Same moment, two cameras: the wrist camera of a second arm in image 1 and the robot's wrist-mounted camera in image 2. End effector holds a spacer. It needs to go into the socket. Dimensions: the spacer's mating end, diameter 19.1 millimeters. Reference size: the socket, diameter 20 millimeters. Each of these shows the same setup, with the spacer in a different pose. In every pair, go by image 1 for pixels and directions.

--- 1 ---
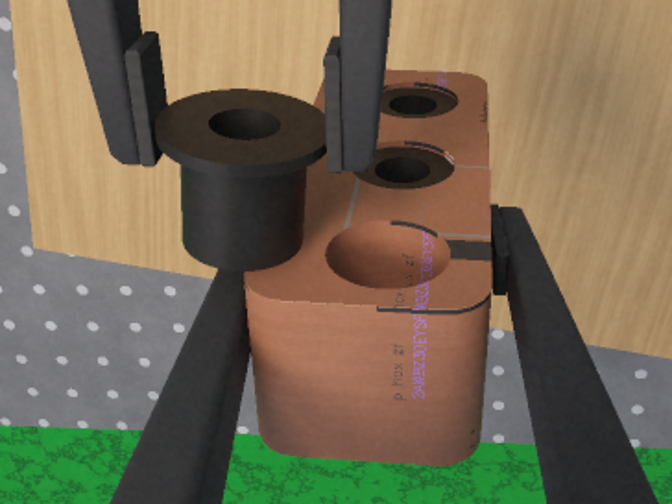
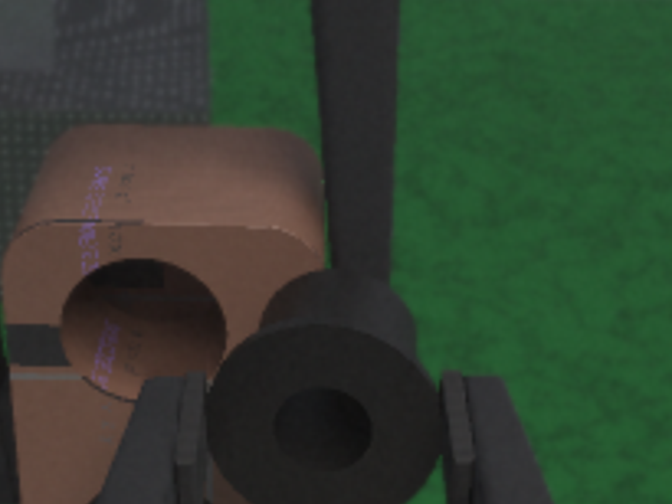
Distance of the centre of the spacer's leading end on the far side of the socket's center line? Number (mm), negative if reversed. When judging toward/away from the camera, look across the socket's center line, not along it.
3.9
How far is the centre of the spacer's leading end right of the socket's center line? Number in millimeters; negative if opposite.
-22.9
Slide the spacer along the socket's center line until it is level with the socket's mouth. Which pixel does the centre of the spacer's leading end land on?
(244, 246)
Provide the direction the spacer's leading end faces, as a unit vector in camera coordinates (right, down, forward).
[-0.10, 0.86, 0.50]

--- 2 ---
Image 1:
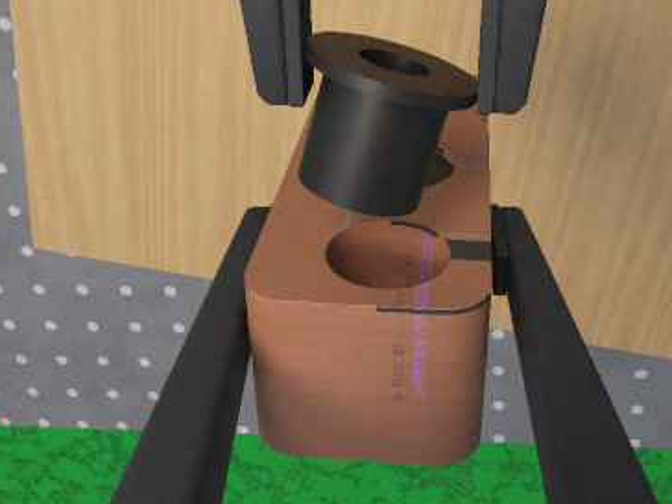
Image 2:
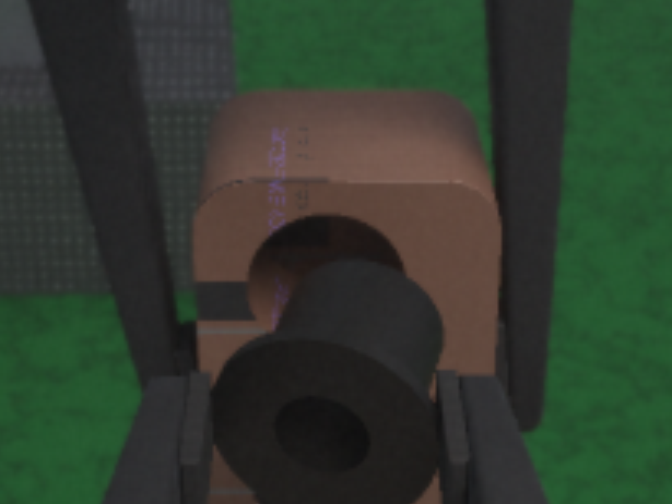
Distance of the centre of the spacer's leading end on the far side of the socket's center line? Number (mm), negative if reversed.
-0.5
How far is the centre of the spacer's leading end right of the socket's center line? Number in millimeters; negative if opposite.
-4.5
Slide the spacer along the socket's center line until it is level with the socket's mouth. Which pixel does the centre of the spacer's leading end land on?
(359, 254)
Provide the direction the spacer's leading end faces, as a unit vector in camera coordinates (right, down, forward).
[-0.27, 0.89, 0.38]

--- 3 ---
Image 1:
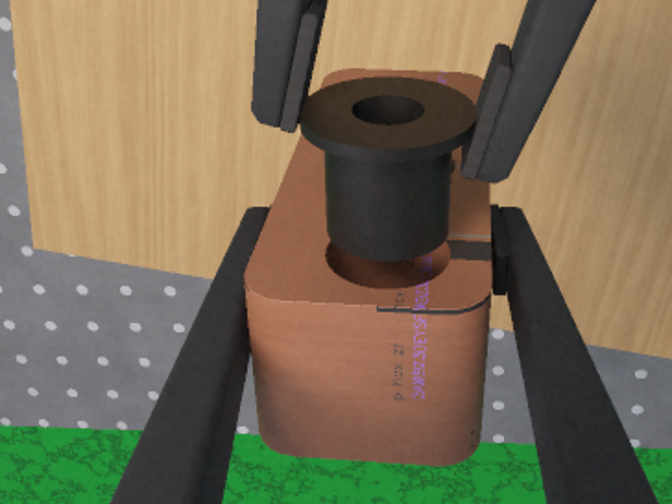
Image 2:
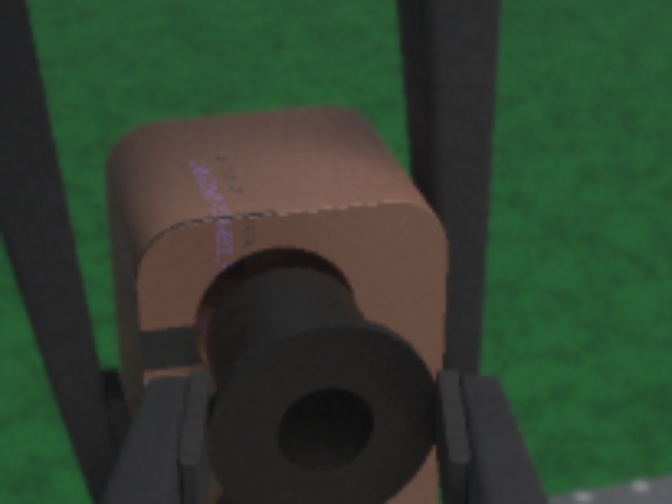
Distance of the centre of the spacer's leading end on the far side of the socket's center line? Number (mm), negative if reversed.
-0.2
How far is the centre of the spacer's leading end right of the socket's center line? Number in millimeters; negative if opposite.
0.0
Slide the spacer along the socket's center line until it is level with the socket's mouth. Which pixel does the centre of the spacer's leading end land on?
(387, 253)
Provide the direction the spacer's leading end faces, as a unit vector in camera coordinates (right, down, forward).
[0.00, 0.87, 0.50]

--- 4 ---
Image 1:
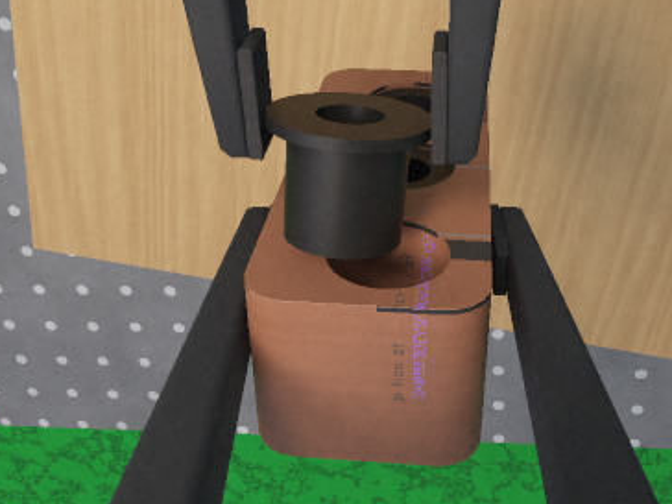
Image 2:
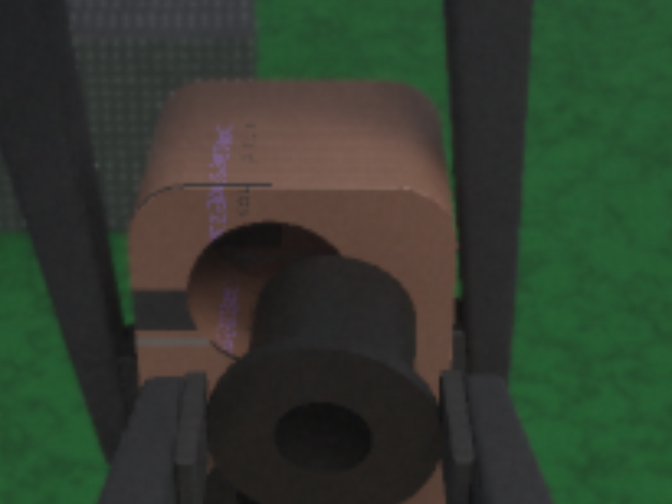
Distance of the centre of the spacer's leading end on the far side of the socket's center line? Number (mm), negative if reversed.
3.1
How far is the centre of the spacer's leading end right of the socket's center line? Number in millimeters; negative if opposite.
-7.2
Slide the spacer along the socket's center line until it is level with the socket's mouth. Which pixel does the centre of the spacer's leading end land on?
(342, 242)
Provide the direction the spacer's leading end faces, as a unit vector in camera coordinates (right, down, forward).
[-0.08, 0.93, 0.36]

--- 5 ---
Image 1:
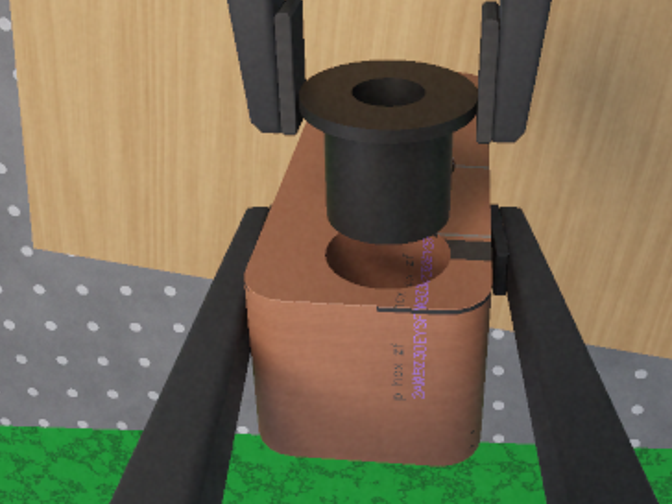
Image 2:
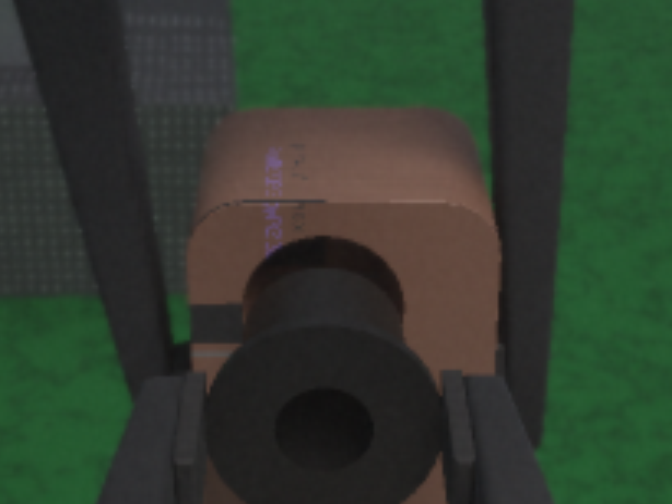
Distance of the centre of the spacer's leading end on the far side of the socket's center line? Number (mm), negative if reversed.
0.0
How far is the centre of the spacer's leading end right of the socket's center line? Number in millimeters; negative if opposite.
0.0
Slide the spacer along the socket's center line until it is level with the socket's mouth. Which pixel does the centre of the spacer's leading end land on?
(388, 252)
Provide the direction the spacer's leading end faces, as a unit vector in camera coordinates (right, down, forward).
[0.00, 0.87, 0.50]
